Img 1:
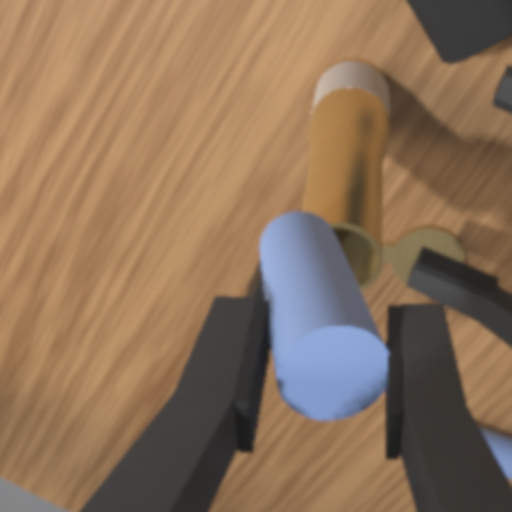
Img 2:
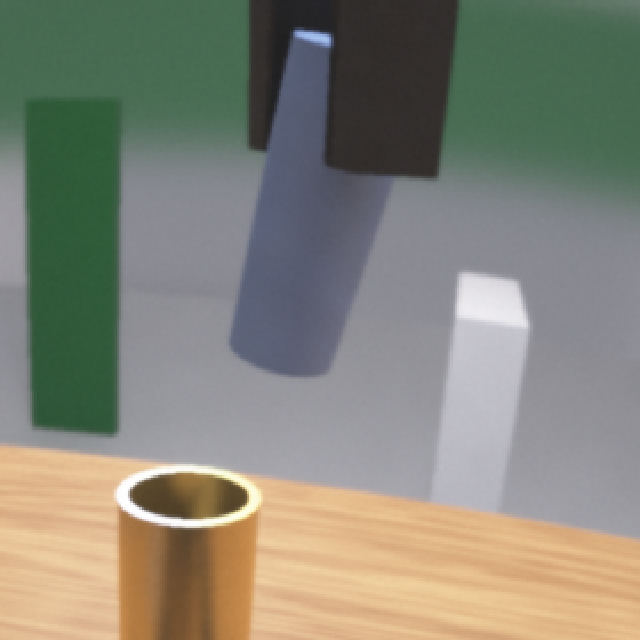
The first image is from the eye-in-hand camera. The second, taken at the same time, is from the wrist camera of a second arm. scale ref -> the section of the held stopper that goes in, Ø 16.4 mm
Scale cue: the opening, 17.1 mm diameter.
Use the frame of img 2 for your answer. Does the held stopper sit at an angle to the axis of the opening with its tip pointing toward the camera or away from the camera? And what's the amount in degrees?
Away, 10°

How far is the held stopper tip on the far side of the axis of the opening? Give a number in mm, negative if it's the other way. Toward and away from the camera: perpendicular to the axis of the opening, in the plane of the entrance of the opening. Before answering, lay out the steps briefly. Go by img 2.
Img 2: tip at (280, 352), opening at (188, 494)
Img 1: tip at (298, 246), opening at (338, 260)
Let g be the gap along the axis, d the offset away from img 2's camera, and s the offset to the right in img 2
s ≈ 11.7 mm
In img 2 it looks 20.8 mm out along the axis: 0.91 g + 0.4 d - 0.02 s = 20.8
In img 1 it looks -8.1 mm across the axis (right is positive): -0.97 d + 0.26 s = -8.1
Solving: g = 18.1 mm, d = 11.5 mm
Answer: 11.5

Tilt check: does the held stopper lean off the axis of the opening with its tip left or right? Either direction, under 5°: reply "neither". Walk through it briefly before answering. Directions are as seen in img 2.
Tip at (280, 352)
20 mm back along its center line: (315, 222)
If it were straight, that would be at (289, 213)
The difference has a component of 24.9 px right
At about 7.51 px/mm, that's 24.9 / 7.51 = 3.3 mm
Its tail end leans asin(3.3 / 20) = 9° that way, so its tip points left
Answer: Left

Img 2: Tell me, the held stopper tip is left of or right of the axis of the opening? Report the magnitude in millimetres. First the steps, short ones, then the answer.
Tip at (280, 352), opening at (188, 494)
Gap along the axis ≈ 17.9 mm
Pushed straight in, it lands at (272, 467)
Its miss has a component of 82.0 px right
Scale that way ≈ 6.99 px/mm
Offset = 82.0 / 6.99 = 11.7 mm
Answer: Right, 11.7 mm
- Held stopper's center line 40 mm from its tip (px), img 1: (329, 358)
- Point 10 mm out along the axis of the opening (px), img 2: (190, 426)
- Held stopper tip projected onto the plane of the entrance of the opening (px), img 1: (305, 201)

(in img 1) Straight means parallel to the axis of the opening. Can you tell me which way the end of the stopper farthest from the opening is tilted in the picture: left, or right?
Right

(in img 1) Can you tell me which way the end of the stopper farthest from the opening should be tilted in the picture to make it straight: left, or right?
Left

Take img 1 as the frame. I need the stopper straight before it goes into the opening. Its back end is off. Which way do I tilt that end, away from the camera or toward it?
Away from the camera.

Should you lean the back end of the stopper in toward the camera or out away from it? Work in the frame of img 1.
away
